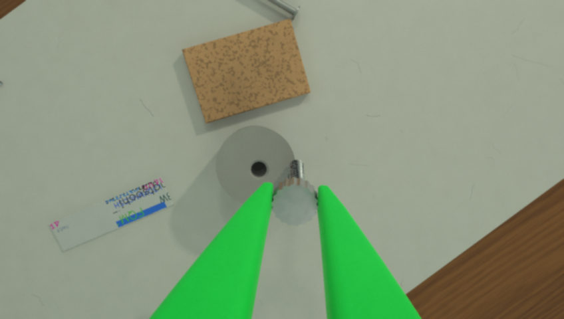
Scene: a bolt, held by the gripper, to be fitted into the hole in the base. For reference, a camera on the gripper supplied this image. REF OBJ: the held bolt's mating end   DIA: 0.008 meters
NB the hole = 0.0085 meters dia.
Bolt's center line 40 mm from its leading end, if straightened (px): (308, 179)
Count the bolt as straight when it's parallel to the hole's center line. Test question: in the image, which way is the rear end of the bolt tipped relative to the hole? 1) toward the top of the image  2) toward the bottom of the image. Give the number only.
2
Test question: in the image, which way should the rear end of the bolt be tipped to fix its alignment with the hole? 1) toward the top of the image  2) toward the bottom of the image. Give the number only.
1
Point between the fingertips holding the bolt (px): (295, 195)
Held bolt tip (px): (296, 166)
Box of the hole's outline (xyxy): [250, 161, 266, 177]
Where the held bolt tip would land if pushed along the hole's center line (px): (296, 165)
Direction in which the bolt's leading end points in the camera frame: [0.06, -0.35, 0.94]
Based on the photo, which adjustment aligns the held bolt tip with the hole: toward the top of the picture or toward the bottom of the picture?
Down
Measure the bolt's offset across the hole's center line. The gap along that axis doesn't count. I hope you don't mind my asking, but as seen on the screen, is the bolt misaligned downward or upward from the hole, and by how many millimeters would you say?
Upward, 1.9 mm
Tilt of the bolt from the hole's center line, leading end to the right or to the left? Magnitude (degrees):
Right, 8°
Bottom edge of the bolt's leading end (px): (296, 172)
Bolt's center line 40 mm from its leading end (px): (294, 200)
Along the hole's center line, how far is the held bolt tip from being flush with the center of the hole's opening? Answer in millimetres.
Unclear from nearly end-on: roughly 0 to 6 mm. A look from the side would settle it.
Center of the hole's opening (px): (258, 169)
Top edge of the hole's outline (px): (258, 161)
